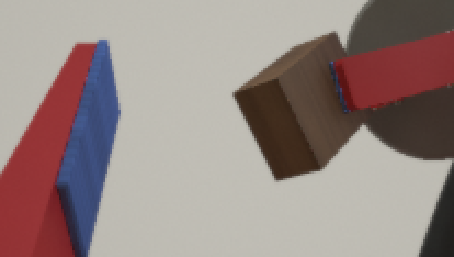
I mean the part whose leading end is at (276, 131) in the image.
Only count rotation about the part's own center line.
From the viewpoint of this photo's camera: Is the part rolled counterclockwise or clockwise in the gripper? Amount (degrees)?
Clockwise, 0.1°

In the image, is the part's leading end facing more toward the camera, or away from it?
Toward

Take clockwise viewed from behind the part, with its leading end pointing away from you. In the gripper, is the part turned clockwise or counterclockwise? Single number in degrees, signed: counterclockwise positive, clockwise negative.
0.1

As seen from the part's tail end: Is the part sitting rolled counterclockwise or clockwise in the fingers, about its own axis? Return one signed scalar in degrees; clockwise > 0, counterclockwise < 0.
-0.1
